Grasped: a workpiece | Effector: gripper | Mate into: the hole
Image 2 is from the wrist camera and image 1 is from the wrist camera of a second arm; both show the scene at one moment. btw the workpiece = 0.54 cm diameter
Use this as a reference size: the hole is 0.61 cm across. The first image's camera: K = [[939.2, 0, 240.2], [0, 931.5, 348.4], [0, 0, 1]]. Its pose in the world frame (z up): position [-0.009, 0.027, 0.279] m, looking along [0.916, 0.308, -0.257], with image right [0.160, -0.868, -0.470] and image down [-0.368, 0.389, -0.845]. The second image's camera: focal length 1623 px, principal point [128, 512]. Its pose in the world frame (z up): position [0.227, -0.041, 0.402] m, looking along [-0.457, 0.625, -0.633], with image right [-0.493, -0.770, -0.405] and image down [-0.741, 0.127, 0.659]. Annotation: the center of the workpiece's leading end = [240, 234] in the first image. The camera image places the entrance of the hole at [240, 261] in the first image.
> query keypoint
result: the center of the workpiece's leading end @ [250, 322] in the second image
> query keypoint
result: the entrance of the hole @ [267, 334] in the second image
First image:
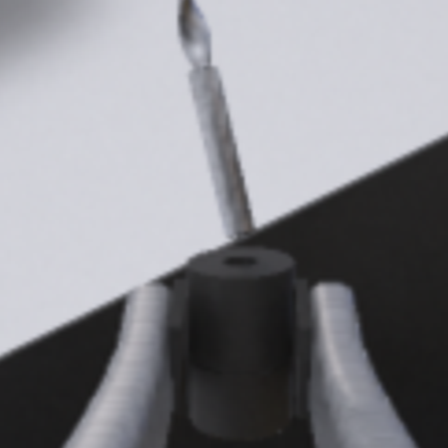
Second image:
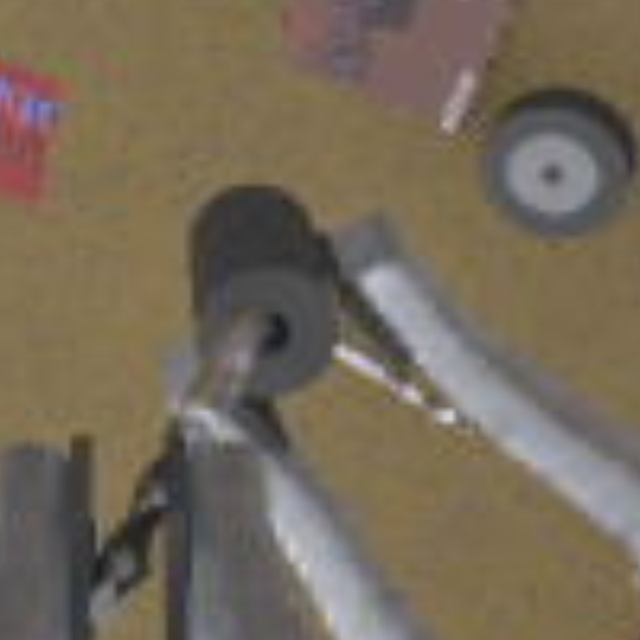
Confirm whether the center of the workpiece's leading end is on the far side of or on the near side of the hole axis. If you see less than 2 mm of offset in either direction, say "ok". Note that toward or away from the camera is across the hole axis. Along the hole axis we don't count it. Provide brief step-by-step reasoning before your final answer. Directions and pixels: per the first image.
The first image: leading end at [240, 234], hole at [240, 261]
The second image: leading end at [250, 322], hole at [267, 334]
Let g be the gap along the axis, d the offset away from the first image's camera, and s the offset to the right in the first image
s ≈ 0.2 mm
In the first image it looks 4.6 mm out along the axis: 0.96 g + 0.28 d = 4.6
In the second image it looks -1.8 mm out along the axis: 0.43 g - 0.8 d - 0.41 s = -1.8
Solving: g = 3.6 mm, d = 4.1 mm
So: Far side
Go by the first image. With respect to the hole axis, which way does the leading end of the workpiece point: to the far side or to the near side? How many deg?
Near side, 10 degrees
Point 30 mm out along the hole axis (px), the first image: [238, 79]
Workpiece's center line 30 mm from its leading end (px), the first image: [200, 59]
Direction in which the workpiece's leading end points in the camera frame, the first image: [0.22, 0.95, 0.19]
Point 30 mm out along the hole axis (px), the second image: [288, 451]
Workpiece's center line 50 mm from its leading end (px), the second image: [142, 530]
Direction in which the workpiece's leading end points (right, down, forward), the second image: [0.27, -0.50, 0.82]
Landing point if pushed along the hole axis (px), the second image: [248, 310]
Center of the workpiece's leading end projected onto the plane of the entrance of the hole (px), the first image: [241, 254]
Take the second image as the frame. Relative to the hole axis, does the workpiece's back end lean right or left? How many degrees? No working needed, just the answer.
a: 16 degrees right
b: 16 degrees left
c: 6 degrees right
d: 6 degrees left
b
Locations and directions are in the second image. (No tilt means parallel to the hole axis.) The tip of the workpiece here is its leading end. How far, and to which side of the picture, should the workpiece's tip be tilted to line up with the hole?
16° to the left
